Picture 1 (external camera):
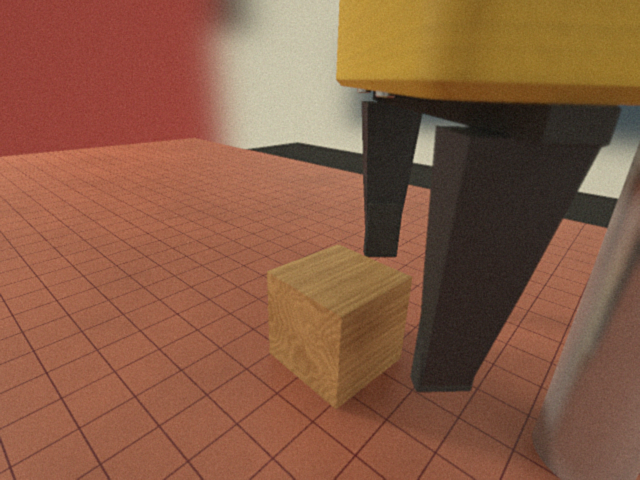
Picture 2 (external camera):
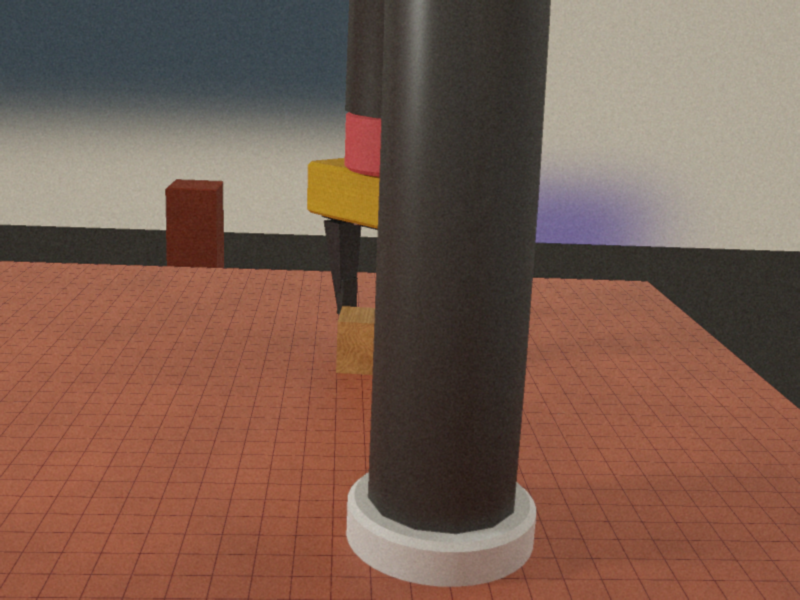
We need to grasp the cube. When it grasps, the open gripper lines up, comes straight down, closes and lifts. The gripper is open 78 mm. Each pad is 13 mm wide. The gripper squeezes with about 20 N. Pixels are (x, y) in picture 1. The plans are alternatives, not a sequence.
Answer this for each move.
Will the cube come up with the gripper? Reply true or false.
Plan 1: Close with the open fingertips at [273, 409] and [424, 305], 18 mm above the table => true
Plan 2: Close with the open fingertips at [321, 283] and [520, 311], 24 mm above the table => false
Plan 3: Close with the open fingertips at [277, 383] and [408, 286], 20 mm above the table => true
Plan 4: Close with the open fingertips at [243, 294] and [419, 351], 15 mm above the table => true
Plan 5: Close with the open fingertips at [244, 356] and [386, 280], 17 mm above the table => true
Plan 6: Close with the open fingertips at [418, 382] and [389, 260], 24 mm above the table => false
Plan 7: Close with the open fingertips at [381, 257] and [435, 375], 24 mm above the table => false
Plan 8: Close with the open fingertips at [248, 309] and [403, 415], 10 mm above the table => true
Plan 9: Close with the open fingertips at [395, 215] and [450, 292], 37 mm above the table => false
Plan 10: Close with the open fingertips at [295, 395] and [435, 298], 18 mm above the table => true
